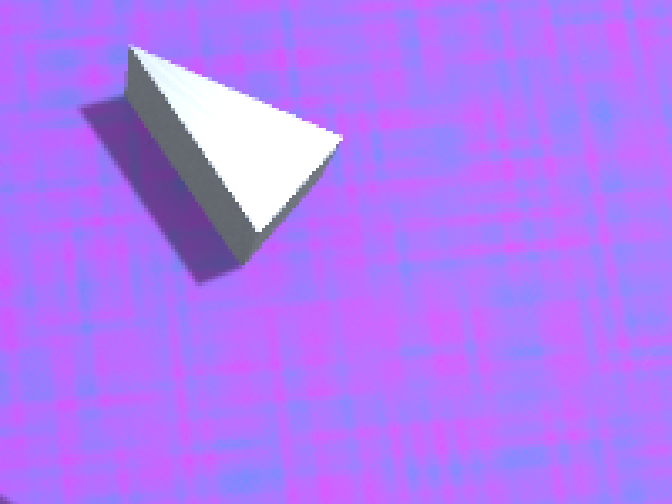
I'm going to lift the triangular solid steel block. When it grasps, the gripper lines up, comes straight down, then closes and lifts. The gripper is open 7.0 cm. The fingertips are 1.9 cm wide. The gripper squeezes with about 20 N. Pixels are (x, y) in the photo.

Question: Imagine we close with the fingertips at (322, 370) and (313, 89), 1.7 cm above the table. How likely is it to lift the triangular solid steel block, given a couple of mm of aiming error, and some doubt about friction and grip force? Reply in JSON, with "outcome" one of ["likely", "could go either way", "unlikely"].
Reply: {"outcome": "could go either way"}
